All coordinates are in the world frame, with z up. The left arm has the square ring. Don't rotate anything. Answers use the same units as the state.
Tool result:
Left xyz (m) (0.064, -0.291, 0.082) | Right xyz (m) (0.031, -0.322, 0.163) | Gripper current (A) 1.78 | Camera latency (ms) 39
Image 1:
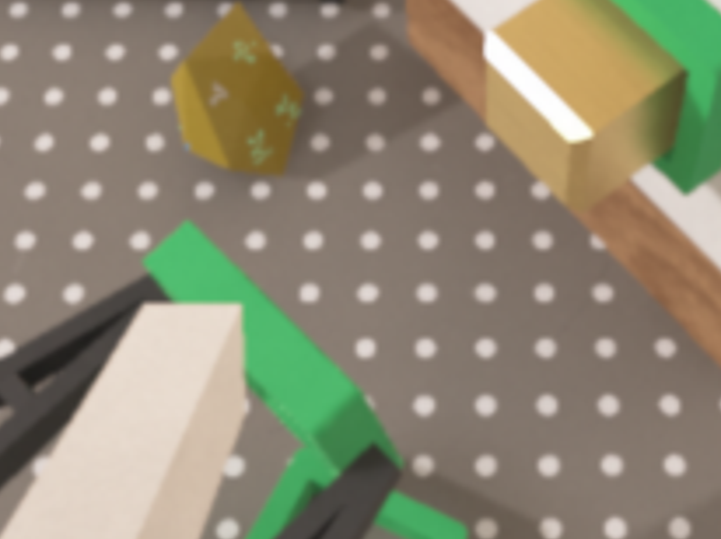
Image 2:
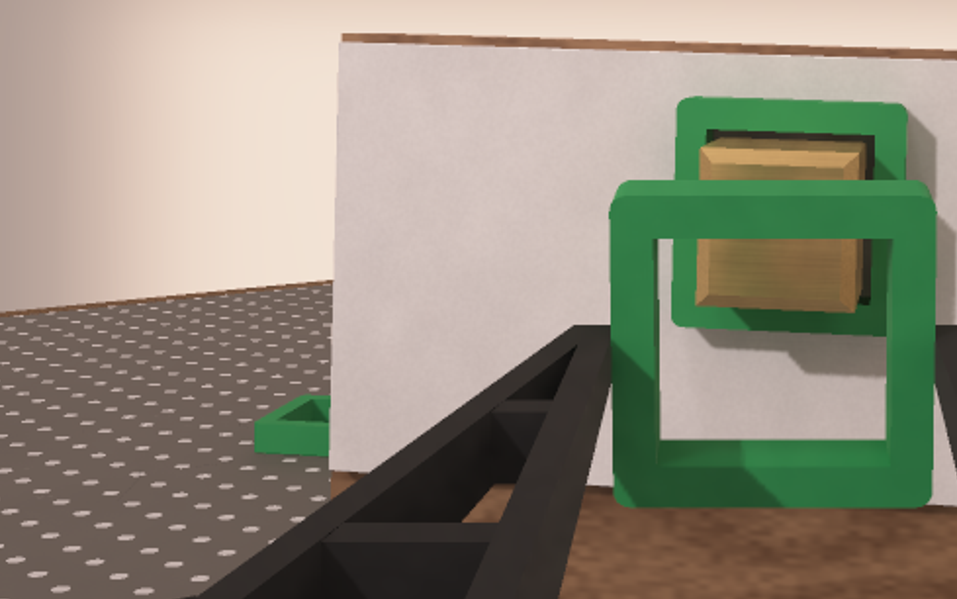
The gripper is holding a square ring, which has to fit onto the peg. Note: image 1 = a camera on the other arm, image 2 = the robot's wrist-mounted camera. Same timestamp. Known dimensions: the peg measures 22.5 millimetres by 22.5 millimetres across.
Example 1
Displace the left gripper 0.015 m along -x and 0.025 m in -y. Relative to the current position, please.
(-0.015, -0.025, 0.000)

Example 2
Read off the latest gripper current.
1.78 A
